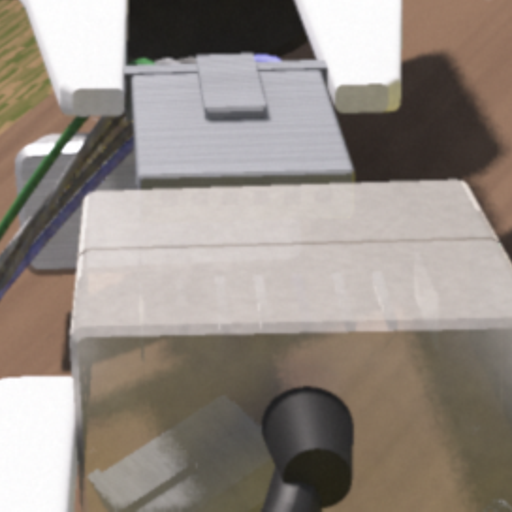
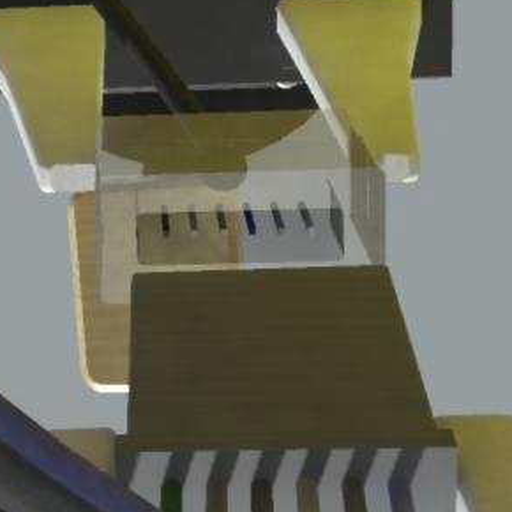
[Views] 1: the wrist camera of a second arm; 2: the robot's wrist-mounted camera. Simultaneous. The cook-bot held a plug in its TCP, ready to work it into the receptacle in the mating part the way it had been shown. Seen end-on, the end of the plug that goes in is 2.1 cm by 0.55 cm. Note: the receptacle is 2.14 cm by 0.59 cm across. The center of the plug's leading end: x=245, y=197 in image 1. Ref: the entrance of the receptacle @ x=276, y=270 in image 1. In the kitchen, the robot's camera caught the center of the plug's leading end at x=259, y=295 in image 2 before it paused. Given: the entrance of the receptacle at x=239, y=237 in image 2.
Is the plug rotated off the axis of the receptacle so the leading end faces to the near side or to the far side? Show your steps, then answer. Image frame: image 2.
If it were straight, the plug would be seen about 23° from end-on
It's seen about 31° from end-on
Its tail end leans 31 - 23 = 8° to the far side, so its leading end points to the near side
=> Near side
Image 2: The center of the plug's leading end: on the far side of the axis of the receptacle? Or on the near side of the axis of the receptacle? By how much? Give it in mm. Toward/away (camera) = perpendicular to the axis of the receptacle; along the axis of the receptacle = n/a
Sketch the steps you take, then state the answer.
Leading end at x=259, y=295, receptacle at x=239, y=237
Gap along the axis ≈ 29.3 mm
Pushed straight in, it lands at x=232, y=186
Its miss has a component of 50.8 px to the near side
Scale that way ≈ 9.16 px/mm
Offset = 50.8 / 9.16 = 5.5 mm
=> Near side, 5.5 mm
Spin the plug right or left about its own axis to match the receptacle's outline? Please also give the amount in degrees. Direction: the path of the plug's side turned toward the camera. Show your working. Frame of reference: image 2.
Across its leading end, its midline runs from x=132, y=299 to x=388, y=291
Matched to the receptacle, that would run from x=132, y=296 to x=388, y=294
So it's rolled about 1° left
=> Right, 1 degree
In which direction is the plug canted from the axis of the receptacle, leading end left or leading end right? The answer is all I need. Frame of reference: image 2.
Right
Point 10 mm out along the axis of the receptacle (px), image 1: x=266, y=221
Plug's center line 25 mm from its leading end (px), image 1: x=224, y=87
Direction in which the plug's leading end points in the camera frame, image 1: [-0.07, 0.39, -0.92]
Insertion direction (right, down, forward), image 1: [-0.11, 0.25, -0.96]
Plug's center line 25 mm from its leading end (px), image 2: x=283, y=486
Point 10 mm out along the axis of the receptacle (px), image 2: x=248, y=272
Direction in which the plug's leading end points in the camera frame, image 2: [0.11, -0.38, 0.92]
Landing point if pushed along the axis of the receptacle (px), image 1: x=269, y=334
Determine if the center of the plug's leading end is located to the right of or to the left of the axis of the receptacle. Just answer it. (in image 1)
Left
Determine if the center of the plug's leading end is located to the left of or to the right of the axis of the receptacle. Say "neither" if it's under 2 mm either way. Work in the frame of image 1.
neither
